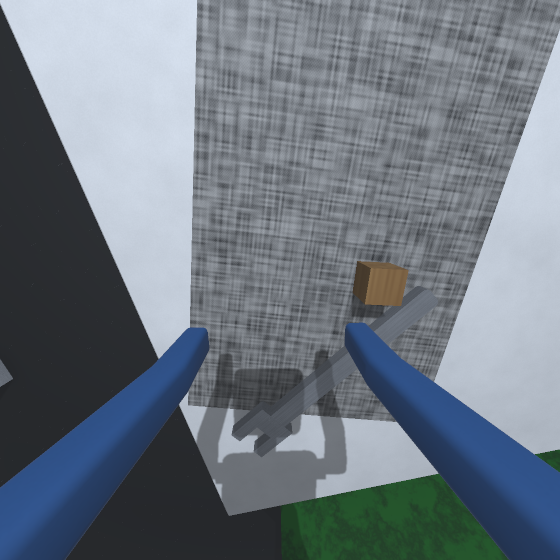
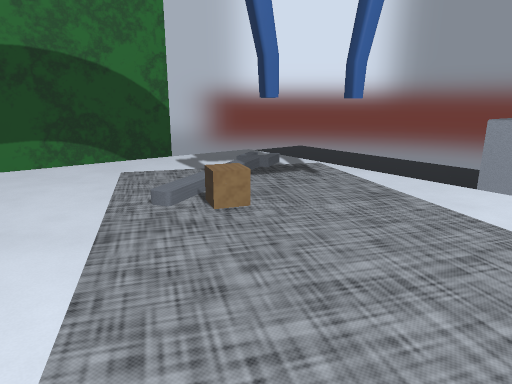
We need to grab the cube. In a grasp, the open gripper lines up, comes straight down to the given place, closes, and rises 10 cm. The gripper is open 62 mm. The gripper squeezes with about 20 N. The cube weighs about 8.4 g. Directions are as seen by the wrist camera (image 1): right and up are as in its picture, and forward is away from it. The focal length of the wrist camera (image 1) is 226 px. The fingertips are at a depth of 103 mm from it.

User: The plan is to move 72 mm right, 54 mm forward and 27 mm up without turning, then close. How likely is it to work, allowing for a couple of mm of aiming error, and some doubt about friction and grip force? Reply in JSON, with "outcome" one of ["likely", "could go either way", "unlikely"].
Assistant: {"outcome": "likely"}

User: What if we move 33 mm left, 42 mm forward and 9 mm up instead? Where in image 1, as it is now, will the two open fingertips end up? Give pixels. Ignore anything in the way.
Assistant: (177, 309) and (274, 306)

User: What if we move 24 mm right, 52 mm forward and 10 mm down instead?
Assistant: (267, 333) and (357, 331)

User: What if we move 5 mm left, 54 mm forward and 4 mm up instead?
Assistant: (226, 314) and (315, 311)

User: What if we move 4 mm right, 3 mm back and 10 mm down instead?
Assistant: (216, 364) and (356, 359)

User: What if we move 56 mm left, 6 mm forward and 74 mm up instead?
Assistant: (94, 181) and (225, 179)

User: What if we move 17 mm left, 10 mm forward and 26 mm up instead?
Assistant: (181, 281) and (305, 278)

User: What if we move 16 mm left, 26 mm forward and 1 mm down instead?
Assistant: (195, 330) and (303, 326)

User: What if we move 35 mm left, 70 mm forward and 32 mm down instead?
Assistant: (190, 357) and (272, 354)
